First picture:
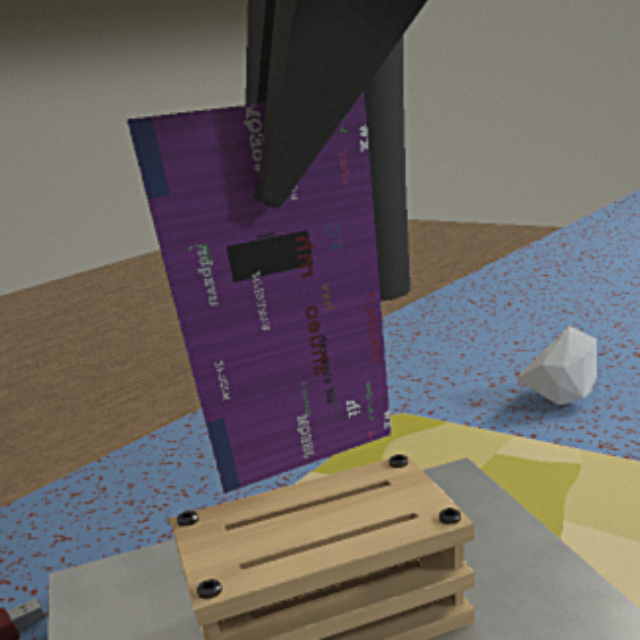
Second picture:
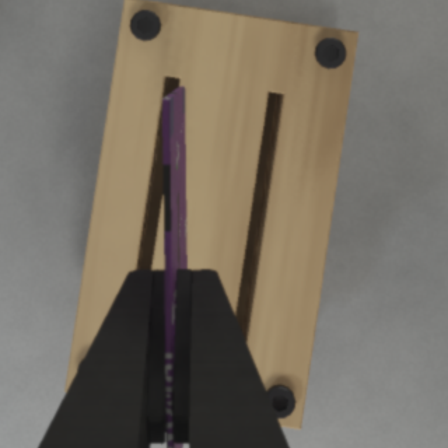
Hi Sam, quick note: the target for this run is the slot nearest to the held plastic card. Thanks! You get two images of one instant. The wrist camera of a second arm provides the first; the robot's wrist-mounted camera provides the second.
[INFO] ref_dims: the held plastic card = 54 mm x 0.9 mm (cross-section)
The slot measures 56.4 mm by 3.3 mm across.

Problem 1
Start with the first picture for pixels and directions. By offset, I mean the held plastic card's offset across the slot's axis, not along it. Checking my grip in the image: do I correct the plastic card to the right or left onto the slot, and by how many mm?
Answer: Right, 2 mm

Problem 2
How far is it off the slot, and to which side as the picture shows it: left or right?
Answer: 2 mm to the left

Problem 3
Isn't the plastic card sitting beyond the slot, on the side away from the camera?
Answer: Yes

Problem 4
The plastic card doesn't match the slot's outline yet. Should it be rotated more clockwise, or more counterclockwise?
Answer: It should be rotated more clockwise.

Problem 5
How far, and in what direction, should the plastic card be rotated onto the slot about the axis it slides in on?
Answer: 9.3 degrees clockwise

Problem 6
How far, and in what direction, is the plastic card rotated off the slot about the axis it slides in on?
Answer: 9.3 degrees counterclockwise
